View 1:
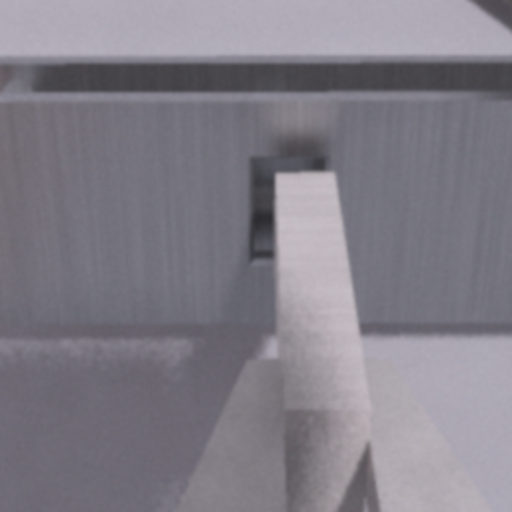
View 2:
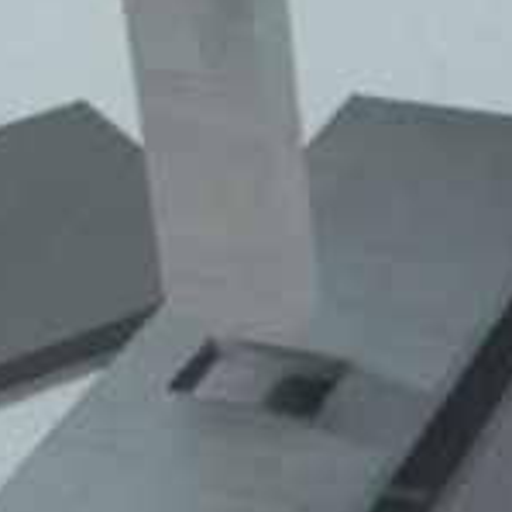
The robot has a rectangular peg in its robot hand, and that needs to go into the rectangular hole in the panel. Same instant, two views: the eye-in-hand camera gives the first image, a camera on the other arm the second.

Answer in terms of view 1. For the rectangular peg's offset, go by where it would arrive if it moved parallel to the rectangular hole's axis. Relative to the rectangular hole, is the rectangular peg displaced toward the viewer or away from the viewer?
Toward the viewer
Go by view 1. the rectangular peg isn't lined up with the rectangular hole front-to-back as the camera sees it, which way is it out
forward, toward the camera
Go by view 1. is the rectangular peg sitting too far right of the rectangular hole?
yes
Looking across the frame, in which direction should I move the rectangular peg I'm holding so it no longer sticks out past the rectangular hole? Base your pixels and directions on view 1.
To the left.
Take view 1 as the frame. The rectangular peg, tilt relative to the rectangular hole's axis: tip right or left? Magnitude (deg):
0 deg
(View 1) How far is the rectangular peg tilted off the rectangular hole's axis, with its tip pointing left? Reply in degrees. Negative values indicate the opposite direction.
0
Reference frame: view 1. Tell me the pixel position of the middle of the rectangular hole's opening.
x=289, y=212
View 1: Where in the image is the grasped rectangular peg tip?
x=304, y=220
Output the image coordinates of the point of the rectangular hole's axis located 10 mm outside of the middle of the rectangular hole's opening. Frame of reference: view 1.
x=290, y=245
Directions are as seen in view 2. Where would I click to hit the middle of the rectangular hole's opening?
x=262, y=374
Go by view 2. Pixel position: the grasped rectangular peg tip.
x=245, y=317
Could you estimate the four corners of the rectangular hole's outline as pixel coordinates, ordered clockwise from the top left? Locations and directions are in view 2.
x=214, y=339, x=349, y=361, x=312, y=411, x=173, y=387
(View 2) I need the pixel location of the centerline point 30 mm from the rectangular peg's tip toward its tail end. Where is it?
x=219, y=108
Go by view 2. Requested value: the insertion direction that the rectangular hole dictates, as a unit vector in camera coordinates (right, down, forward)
[0.03, 0.86, 0.51]
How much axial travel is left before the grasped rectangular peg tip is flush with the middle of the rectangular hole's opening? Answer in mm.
6.8 mm
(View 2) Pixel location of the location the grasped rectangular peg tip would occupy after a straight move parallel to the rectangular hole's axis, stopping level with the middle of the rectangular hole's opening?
x=250, y=362
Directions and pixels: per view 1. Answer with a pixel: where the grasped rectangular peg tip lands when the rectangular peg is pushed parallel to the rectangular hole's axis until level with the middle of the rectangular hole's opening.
x=302, y=198
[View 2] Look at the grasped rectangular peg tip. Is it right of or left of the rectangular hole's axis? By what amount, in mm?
left, 1.2 mm
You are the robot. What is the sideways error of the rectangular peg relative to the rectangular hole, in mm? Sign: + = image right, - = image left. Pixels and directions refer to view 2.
-1.2 mm
